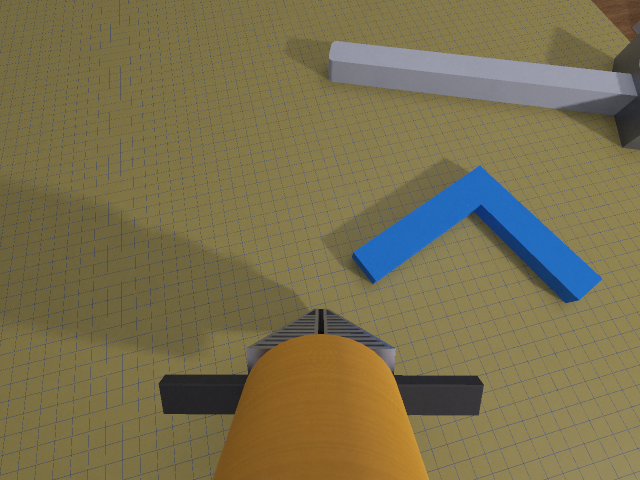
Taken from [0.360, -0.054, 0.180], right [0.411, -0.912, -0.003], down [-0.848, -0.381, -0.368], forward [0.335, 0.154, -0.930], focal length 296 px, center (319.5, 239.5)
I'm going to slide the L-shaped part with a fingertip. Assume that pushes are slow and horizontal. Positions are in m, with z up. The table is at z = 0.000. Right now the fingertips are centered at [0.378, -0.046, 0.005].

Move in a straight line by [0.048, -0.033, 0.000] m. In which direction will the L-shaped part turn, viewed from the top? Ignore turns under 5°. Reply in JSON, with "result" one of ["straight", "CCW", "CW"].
{"result": "straight"}
